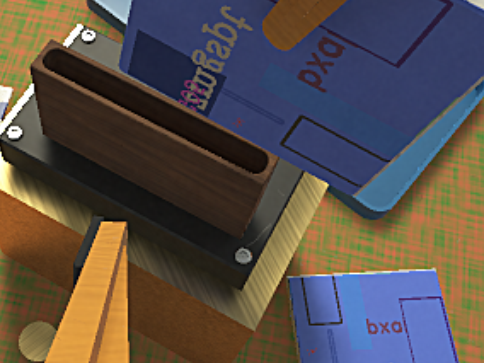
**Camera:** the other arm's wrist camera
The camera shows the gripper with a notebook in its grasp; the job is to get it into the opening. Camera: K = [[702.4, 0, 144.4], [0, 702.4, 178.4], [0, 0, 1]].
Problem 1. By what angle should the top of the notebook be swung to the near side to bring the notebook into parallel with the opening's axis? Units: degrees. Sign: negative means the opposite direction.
0

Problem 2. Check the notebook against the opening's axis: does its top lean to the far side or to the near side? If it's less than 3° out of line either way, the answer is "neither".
neither

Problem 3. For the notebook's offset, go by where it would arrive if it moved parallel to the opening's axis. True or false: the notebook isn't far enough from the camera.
True

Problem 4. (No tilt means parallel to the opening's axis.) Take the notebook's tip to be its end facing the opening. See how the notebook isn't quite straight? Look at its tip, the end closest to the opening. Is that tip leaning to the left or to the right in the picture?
Left

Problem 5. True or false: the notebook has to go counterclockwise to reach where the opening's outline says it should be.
False.

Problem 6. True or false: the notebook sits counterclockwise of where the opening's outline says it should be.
True.

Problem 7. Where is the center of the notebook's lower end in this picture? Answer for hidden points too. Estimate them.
[237, 124]

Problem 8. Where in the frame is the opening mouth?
[152, 108]

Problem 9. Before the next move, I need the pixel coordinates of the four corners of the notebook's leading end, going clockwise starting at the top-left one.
[128, 55], [358, 180], [351, 195], [119, 69]

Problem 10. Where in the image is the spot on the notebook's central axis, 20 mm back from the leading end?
[256, 90]

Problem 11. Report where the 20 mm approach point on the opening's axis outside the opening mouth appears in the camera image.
[155, 74]

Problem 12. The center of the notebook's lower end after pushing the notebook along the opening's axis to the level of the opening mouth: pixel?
[230, 146]
